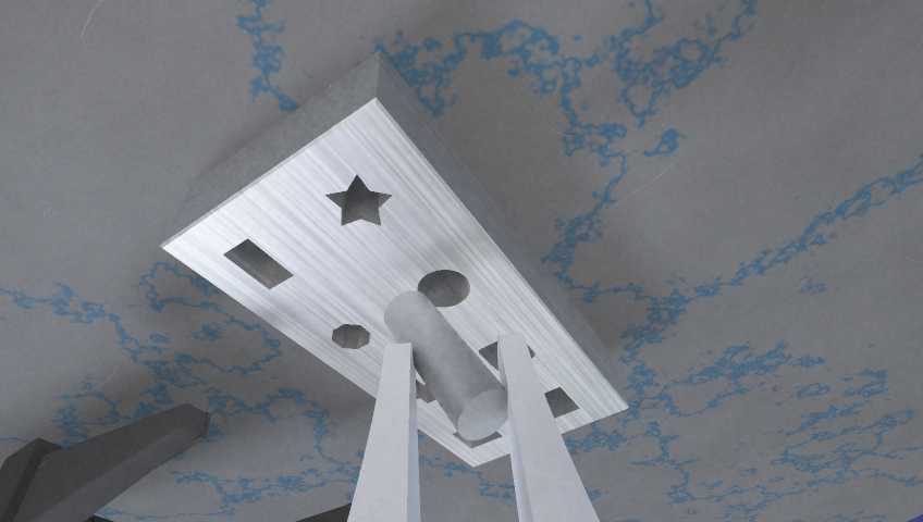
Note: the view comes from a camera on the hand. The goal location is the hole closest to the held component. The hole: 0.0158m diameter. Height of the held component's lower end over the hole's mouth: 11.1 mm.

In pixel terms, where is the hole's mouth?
(443, 289)
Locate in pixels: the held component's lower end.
(407, 312)
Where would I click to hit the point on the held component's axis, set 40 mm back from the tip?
(478, 404)
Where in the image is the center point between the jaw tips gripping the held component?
(455, 350)
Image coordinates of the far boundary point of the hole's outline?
(443, 307)
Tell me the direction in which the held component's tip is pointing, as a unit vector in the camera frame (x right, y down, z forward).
[-0.46, -0.44, 0.77]
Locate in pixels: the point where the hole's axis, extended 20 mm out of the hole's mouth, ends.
(447, 341)
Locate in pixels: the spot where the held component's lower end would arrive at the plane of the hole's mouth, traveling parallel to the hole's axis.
(407, 284)
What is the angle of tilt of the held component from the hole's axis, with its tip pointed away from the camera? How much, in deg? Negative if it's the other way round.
12.6
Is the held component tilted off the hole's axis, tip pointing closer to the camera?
no
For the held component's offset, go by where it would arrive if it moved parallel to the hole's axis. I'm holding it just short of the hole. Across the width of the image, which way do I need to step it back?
To the right.
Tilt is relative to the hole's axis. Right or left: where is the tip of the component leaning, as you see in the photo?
left
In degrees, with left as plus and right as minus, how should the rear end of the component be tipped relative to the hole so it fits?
+23.4°
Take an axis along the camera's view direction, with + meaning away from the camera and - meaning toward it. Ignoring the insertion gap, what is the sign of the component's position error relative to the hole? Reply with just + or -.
-
